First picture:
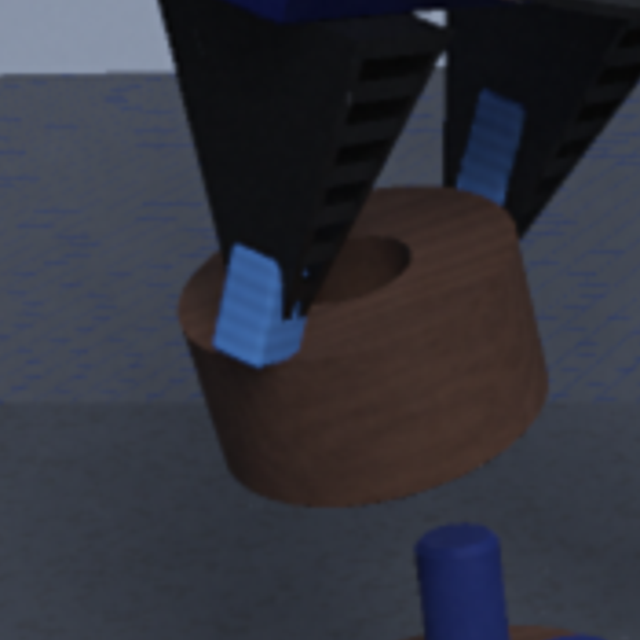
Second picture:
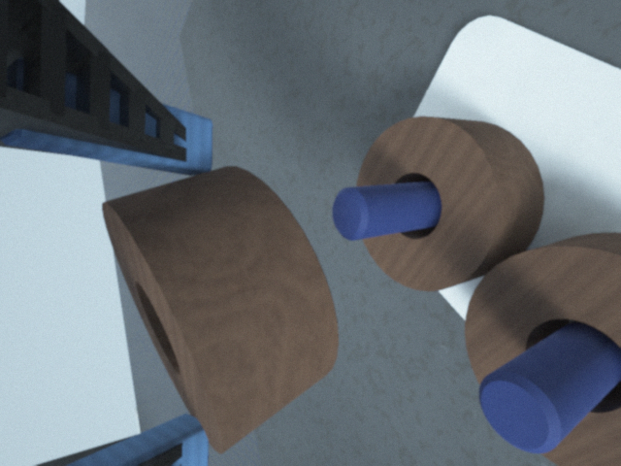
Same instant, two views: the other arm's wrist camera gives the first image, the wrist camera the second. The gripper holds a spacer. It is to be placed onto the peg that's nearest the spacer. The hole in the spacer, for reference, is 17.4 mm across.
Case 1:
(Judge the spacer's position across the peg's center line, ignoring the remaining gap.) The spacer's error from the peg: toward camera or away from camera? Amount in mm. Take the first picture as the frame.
Toward camera, 7.2 mm.
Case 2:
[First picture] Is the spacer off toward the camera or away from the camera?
toward the camera
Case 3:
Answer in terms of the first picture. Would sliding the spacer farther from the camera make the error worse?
No
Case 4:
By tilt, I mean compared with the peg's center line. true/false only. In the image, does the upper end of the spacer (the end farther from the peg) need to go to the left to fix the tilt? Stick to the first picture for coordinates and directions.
false
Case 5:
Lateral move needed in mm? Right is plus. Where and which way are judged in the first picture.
7.6 mm
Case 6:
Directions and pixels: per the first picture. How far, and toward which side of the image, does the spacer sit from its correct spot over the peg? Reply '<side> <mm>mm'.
left 7.6mm
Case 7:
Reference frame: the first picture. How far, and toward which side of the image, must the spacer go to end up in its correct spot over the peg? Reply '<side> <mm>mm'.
right 7.6mm
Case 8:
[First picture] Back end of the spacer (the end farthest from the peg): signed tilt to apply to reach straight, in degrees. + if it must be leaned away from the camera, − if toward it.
11.8°
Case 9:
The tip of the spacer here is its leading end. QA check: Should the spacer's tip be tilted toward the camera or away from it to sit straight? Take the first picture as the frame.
The tip should be tilted 11.8° toward the camera.
